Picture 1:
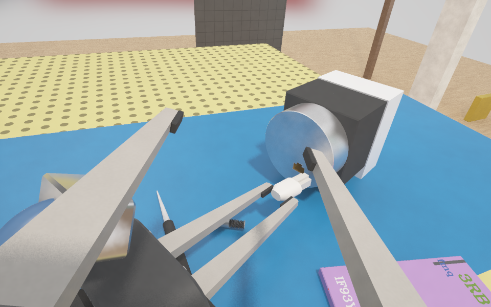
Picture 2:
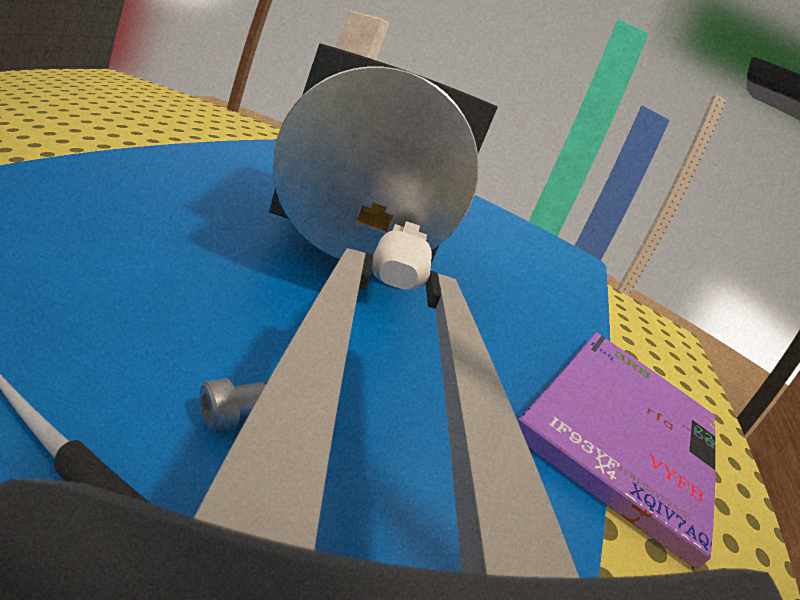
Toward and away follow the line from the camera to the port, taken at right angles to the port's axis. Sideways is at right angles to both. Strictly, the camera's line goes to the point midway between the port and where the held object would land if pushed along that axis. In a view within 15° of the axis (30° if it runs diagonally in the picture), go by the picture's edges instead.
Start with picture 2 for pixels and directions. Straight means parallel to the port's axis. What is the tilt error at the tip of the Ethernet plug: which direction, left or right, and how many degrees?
Right, 5°
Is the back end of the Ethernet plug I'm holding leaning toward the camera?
Yes.
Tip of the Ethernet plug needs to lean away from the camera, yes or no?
No
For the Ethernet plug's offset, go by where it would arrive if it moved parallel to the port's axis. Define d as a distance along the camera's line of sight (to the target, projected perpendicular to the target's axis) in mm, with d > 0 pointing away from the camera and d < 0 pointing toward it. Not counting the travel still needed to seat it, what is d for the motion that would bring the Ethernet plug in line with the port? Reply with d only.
-3.9
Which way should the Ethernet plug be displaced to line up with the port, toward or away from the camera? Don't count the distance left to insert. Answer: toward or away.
toward
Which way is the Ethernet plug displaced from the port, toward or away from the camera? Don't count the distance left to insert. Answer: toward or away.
away
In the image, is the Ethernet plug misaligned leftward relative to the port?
No
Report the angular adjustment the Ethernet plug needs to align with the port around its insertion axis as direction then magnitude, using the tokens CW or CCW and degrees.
CW 3
